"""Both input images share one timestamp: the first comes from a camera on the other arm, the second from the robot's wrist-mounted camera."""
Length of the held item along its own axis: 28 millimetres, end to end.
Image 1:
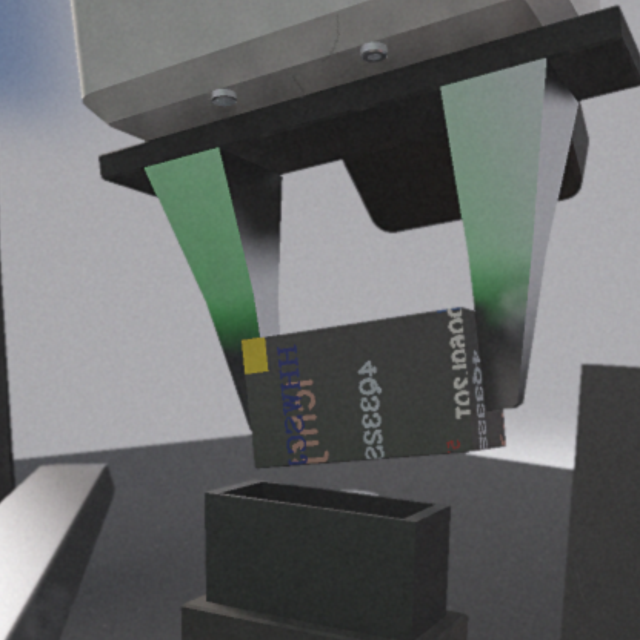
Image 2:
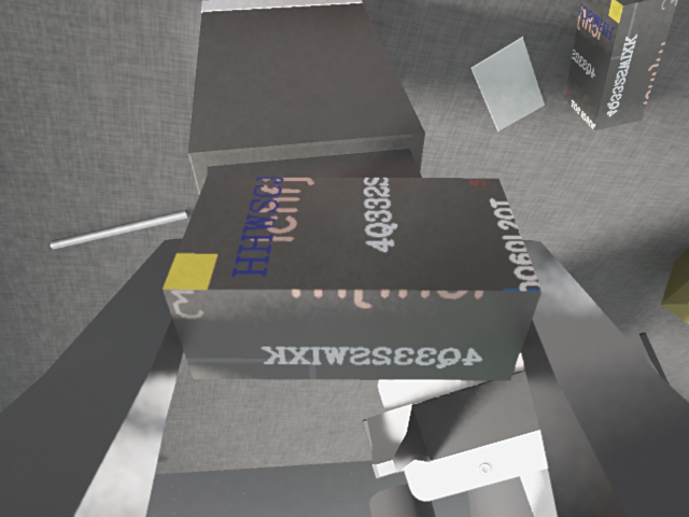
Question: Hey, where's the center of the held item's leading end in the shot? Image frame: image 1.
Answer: [380, 457]

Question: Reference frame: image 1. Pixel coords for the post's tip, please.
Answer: [326, 498]

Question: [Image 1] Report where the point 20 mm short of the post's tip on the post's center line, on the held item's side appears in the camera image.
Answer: [328, 403]

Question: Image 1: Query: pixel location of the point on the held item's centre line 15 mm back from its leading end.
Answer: [373, 390]

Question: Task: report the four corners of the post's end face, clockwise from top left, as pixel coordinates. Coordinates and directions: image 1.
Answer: [204, 492], [254, 479], [451, 505], [415, 522]

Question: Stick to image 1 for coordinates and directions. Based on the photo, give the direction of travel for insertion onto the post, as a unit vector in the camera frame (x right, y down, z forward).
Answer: [-0.04, 0.98, 0.20]

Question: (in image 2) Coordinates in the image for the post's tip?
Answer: [324, 253]

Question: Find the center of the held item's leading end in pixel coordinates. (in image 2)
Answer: [352, 222]

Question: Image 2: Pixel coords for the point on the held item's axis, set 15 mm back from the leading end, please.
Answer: [352, 277]

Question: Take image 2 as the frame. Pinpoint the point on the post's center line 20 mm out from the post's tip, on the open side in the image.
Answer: [338, 325]

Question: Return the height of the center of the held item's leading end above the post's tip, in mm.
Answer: 7.2

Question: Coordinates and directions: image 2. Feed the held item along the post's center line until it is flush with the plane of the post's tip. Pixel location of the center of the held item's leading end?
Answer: [346, 199]

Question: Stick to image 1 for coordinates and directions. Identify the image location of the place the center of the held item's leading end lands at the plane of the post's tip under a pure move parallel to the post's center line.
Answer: [379, 489]

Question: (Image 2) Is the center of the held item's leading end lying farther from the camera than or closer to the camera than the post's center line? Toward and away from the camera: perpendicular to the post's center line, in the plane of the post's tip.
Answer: Closer

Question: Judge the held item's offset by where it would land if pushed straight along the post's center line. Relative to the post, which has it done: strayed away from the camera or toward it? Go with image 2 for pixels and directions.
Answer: toward

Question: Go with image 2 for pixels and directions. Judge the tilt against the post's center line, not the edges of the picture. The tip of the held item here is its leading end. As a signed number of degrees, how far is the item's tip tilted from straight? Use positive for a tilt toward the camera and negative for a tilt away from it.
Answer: -5°

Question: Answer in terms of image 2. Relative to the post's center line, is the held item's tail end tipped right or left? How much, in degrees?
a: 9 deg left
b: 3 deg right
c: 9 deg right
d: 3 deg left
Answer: a

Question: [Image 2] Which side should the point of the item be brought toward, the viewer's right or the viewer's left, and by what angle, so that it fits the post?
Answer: The viewer's left, 9°

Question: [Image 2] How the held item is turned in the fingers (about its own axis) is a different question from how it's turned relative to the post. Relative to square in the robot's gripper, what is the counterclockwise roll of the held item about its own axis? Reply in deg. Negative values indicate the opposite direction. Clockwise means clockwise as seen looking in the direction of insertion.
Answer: 0

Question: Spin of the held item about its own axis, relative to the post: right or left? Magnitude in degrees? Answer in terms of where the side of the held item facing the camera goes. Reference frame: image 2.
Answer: 0 deg

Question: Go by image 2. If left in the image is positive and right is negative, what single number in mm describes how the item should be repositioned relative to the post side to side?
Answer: +6.8 mm
